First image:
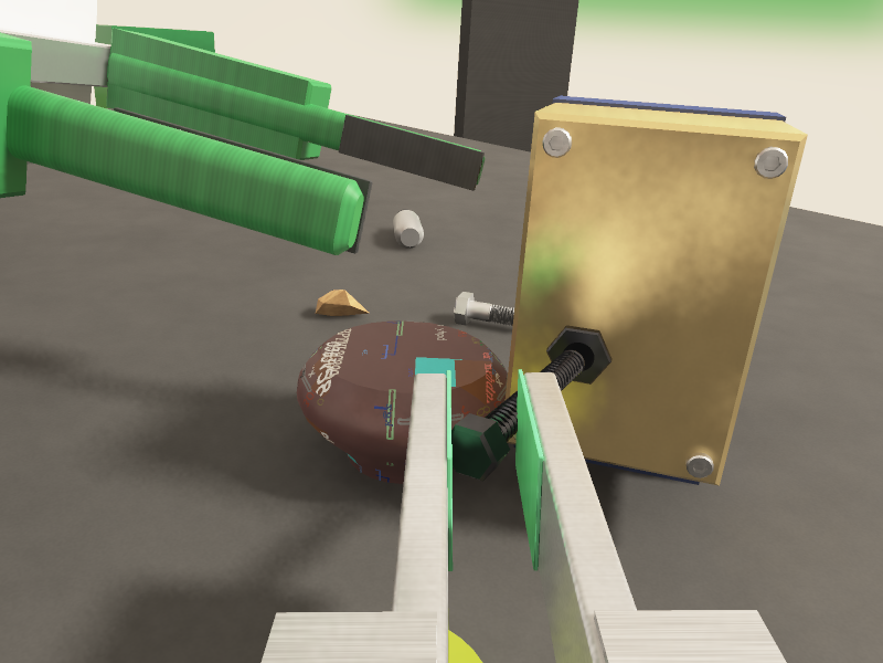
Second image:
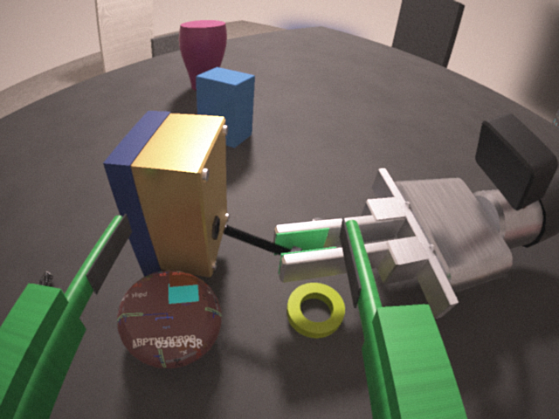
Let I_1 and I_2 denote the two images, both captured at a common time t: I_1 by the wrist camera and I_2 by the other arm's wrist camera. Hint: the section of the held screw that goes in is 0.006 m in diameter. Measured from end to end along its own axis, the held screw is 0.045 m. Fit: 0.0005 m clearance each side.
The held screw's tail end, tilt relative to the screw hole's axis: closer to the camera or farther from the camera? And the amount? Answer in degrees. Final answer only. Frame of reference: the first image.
3° farther

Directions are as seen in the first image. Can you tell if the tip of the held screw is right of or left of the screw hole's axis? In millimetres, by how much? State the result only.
0.9 mm left

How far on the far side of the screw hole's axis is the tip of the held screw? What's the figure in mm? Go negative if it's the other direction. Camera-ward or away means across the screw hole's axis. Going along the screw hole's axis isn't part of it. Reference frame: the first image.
-0.6

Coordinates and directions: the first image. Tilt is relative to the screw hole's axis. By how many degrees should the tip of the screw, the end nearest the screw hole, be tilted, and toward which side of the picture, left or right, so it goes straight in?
16° to the left

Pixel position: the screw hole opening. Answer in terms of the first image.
[578, 357]

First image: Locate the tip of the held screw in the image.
[572, 361]

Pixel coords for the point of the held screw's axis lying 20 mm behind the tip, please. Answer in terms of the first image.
[532, 397]

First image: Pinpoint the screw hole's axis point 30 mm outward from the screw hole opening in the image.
[561, 419]

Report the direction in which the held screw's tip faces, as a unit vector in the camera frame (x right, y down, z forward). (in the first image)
[0.54, -0.31, 0.78]

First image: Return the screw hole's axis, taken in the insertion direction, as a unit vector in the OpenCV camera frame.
[0.28, -0.35, 0.89]

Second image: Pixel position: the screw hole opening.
[217, 228]

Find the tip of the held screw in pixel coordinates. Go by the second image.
[225, 229]

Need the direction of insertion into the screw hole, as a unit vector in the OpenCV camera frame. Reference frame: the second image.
[-0.99, -0.12, -0.01]

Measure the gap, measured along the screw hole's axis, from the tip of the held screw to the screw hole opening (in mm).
4.7

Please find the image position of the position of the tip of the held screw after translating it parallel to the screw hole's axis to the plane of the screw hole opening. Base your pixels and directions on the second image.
[217, 228]

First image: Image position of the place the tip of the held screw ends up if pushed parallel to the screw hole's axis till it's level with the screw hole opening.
[575, 353]

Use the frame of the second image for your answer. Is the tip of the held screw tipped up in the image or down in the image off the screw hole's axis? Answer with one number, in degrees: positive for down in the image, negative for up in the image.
-13

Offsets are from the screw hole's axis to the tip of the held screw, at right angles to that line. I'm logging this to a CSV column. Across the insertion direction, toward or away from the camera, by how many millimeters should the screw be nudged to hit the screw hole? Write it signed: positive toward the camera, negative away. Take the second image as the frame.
-1.0

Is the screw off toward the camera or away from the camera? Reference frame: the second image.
toward the camera

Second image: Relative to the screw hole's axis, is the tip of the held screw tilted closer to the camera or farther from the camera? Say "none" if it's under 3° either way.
farther

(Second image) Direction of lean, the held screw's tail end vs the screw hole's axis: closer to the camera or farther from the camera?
closer
